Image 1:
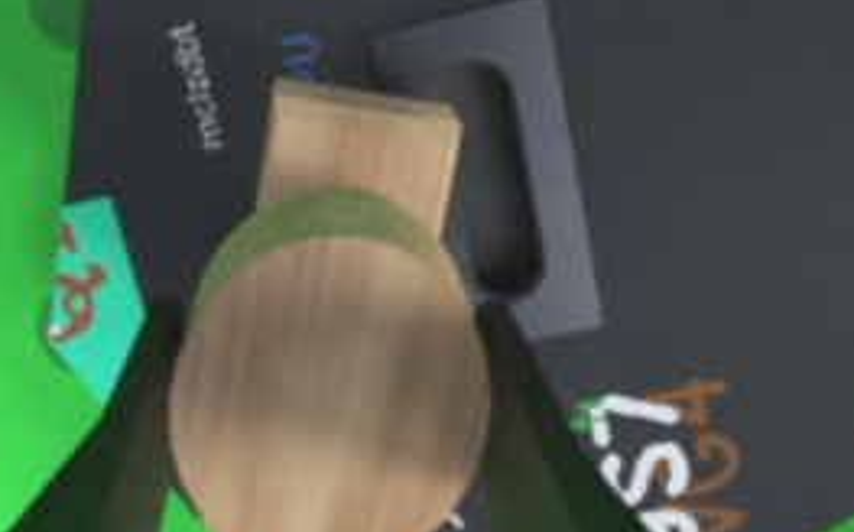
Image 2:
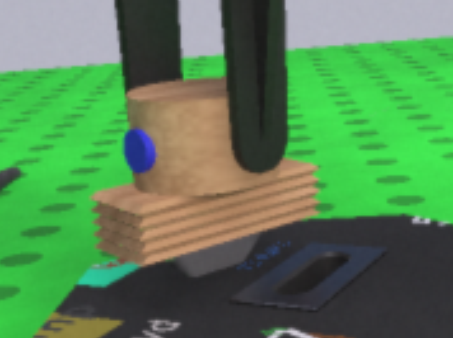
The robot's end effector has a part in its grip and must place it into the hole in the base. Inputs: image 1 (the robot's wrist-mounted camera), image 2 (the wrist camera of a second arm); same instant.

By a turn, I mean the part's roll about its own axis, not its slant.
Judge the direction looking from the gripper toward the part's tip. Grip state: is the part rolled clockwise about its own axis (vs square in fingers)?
yes
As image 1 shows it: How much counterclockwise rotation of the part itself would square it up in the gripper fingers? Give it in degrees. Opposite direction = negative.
8
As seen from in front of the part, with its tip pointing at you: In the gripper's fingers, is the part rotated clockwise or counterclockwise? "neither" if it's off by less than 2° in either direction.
counterclockwise
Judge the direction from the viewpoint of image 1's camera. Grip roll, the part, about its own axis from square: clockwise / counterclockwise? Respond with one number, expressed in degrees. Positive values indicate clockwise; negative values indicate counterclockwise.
8
